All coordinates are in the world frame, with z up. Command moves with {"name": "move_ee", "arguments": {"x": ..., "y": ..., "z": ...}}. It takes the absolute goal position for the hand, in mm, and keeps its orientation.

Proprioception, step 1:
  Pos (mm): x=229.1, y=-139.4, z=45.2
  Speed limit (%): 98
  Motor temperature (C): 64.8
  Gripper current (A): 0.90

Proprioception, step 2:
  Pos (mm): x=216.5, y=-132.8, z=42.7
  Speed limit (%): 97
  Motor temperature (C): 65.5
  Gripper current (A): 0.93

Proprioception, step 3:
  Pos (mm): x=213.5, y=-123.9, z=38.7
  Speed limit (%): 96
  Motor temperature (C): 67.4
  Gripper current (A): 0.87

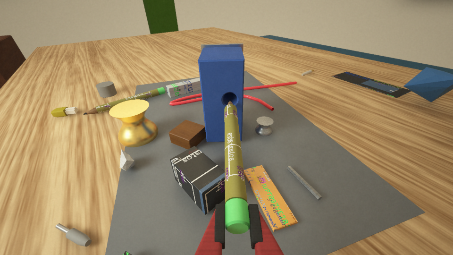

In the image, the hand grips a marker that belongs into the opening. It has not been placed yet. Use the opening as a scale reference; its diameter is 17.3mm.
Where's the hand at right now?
x=213.5, y=-123.9, z=38.7
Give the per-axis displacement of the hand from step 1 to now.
x=-15.6, y=15.5, z=-6.5
